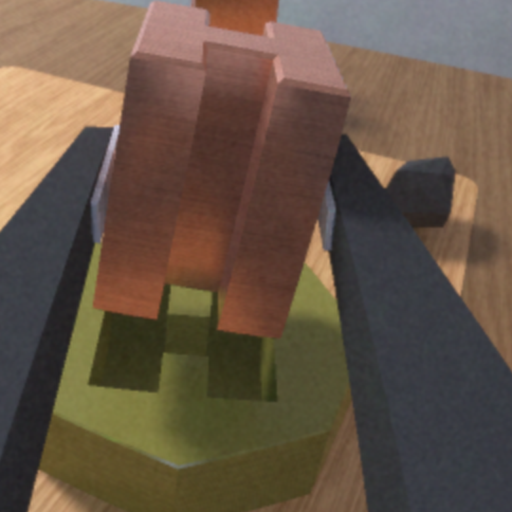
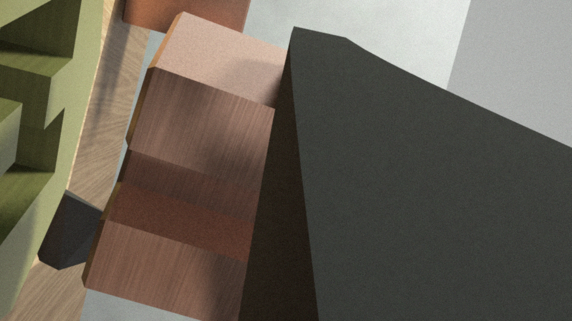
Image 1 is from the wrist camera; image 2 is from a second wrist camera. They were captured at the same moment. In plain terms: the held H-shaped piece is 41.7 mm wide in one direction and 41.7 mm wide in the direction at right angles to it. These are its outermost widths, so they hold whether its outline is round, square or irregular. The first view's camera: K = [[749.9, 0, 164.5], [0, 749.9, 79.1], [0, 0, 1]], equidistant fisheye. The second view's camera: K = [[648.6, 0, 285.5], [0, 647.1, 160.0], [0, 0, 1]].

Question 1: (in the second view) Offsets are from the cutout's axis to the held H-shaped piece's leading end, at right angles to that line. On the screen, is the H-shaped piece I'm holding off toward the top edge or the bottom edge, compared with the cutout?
top
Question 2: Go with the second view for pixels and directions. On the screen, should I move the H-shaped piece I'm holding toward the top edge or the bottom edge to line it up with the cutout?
bottom
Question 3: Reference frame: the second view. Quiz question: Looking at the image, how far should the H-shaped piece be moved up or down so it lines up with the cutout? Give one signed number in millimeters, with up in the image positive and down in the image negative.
-1.3 mm
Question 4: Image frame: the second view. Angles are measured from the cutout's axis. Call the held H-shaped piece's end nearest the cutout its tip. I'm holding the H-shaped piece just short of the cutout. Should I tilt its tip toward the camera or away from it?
Away from the camera.
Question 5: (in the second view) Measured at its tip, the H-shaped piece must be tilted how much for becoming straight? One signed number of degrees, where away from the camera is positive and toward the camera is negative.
+4°
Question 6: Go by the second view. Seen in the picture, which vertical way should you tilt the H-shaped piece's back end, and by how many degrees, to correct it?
Up, 4°
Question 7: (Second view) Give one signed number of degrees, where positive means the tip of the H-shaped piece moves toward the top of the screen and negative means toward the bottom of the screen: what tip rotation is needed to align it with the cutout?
-4
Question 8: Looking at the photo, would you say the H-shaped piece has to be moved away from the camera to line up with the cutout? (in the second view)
No
